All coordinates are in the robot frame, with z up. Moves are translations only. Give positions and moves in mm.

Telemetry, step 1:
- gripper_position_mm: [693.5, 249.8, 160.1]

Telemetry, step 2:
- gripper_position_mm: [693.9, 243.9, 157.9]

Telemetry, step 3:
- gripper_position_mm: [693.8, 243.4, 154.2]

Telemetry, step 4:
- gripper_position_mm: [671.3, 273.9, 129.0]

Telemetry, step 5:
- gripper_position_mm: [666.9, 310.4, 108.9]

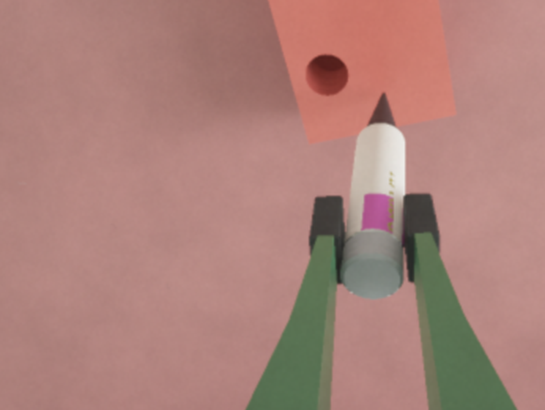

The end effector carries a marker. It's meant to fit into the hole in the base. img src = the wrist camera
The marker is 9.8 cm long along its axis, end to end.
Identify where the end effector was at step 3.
[693.8, 243.4, 154.2]
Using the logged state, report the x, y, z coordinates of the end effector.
[666.9, 310.4, 108.9]
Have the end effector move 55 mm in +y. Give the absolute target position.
[666.9, 365.4, 108.9]
